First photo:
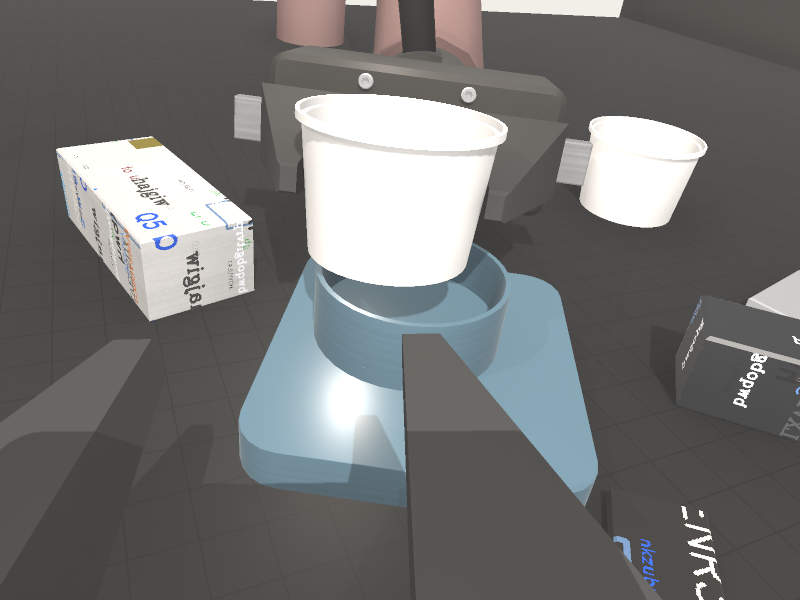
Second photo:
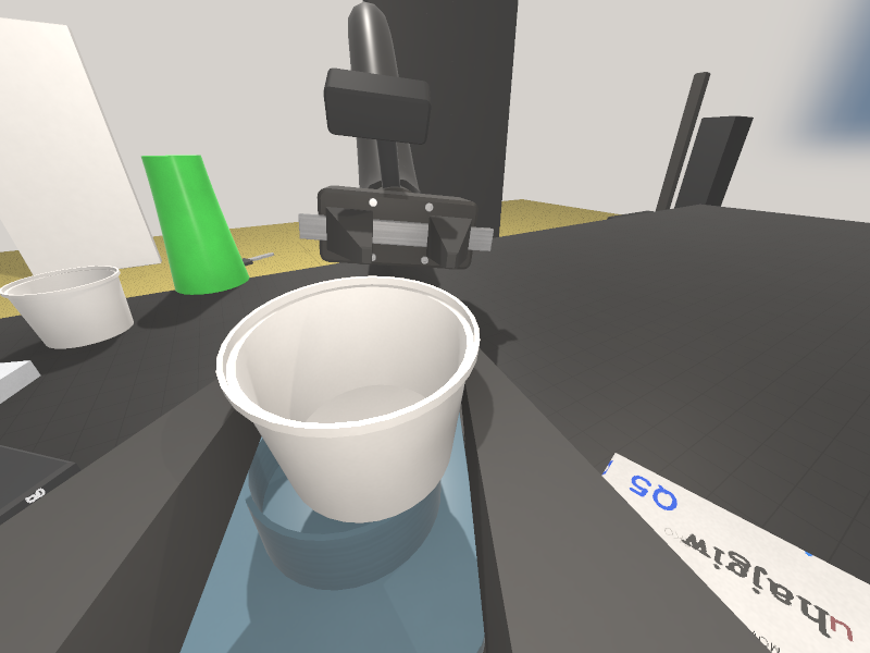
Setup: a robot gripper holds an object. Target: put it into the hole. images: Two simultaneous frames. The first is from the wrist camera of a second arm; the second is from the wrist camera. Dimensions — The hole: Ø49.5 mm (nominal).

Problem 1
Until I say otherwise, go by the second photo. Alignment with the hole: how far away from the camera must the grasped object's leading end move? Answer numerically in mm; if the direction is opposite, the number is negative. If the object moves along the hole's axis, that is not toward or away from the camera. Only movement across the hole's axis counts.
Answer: 4
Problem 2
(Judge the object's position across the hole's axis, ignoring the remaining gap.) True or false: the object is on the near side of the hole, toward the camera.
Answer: True
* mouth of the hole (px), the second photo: (347, 444)
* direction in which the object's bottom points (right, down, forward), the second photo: [-0.01, 0.83, 0.56]
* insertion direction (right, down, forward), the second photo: [0.01, 0.88, 0.47]
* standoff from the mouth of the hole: 3 mm
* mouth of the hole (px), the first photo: (414, 270)
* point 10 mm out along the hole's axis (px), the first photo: (418, 236)
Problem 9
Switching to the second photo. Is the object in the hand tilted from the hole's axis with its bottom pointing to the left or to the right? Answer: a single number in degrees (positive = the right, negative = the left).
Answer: 1
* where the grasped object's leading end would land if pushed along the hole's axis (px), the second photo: (373, 449)
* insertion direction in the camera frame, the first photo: [-0.11, 0.84, 0.53]
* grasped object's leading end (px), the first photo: (387, 251)
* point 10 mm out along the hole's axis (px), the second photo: (342, 417)
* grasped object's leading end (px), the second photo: (372, 440)
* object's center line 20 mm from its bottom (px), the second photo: (364, 385)
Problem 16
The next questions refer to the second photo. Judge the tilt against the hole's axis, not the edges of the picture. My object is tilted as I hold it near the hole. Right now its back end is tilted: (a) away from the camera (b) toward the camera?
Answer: b
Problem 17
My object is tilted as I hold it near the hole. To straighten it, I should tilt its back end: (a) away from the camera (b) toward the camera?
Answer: a
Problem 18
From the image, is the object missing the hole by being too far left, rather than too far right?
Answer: No
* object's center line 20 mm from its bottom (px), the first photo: (395, 178)
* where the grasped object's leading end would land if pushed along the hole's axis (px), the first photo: (386, 262)
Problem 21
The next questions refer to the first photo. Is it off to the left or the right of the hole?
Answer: left
